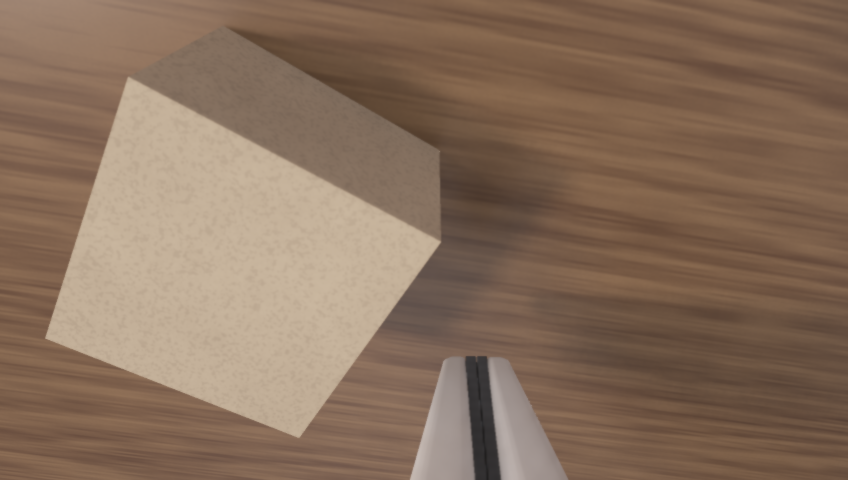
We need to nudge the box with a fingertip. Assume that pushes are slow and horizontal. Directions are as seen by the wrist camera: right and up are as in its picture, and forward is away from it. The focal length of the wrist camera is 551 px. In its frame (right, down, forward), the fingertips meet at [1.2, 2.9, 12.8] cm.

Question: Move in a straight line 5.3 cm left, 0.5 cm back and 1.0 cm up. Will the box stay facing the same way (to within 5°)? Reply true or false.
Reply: false

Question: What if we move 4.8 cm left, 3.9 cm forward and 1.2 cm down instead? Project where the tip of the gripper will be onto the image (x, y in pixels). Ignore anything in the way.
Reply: [304, 376]

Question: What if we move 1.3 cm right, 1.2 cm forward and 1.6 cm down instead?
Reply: [522, 418]

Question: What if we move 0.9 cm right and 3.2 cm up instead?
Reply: [514, 229]

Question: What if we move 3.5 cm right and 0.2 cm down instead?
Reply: [624, 372]

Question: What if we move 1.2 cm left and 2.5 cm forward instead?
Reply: [422, 344]
